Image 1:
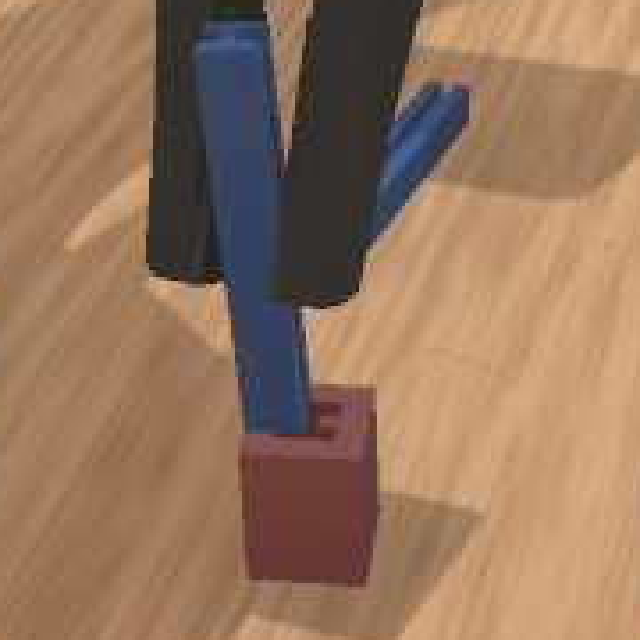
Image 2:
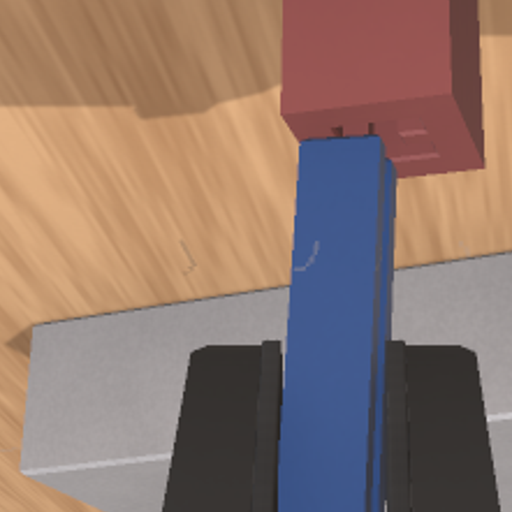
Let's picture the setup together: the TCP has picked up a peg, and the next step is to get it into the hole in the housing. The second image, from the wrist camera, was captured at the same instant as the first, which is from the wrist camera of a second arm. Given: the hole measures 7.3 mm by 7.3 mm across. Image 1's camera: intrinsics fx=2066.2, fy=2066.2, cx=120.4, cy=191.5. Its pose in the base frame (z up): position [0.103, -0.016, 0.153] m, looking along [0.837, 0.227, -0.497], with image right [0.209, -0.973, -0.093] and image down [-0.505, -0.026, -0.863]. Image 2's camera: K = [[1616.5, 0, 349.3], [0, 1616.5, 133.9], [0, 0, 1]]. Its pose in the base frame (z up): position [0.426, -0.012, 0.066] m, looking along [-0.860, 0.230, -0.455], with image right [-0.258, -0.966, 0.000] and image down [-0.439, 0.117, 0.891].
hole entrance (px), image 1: [307, 419]
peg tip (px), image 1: [279, 417]
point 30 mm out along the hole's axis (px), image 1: [294, 206]
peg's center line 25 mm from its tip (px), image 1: [257, 241]
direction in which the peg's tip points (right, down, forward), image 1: [0.14, 0.86, 0.49]
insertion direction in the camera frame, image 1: [0.09, 0.86, 0.50]
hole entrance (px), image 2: [386, 142]
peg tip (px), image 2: [349, 151]
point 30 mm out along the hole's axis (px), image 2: [390, 482]
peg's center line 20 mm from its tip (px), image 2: [338, 370]
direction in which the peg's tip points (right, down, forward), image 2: [0.05, -0.90, 0.44]
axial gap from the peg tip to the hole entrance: 0.3 mm
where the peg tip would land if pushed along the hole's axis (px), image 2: [349, 148]
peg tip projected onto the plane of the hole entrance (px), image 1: [279, 419]
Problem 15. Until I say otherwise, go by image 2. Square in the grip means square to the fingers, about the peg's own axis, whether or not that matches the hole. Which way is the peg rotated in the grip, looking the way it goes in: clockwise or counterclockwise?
counterclockwise
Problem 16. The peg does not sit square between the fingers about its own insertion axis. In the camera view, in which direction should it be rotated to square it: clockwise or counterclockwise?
Clockwise
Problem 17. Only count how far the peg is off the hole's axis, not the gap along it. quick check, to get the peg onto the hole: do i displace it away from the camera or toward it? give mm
toward the camera, 1.1 mm
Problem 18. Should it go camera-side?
Yes.
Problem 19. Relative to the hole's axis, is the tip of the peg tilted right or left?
right
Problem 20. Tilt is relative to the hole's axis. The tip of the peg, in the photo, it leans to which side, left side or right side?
right
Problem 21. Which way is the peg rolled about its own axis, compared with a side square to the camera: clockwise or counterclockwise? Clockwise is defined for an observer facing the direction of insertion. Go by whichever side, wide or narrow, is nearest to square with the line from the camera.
counterclockwise
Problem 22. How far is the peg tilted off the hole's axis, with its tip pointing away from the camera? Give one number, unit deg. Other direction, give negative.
-1
